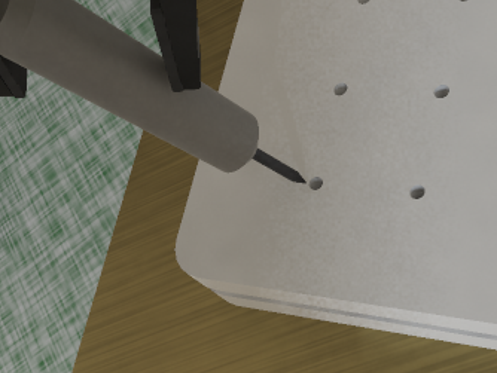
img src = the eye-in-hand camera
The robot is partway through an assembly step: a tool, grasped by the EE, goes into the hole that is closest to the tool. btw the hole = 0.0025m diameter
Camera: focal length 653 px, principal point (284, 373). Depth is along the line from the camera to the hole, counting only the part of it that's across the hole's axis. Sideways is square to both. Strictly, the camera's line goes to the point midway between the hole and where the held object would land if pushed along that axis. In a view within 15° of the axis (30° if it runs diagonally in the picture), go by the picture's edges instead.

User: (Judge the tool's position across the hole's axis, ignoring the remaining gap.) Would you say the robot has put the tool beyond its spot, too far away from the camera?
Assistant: Yes

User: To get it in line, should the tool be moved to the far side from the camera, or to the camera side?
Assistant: To the camera side, 1 mm.

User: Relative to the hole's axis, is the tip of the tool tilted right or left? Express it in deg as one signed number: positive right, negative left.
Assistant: +18

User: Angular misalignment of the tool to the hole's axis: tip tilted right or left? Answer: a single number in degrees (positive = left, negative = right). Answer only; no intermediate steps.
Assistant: -18

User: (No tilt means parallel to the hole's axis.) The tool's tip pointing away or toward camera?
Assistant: toward

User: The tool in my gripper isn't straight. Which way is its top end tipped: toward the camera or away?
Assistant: Away from the camera.
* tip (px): (305, 182)
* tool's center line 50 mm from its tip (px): (42, 29)
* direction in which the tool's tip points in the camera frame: [0.66, 0.16, 0.73]
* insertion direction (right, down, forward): [0.35, 0.19, 0.92]
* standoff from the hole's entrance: 0 mm
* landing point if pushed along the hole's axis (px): (306, 183)
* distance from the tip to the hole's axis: 2 mm
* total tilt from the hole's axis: 21°
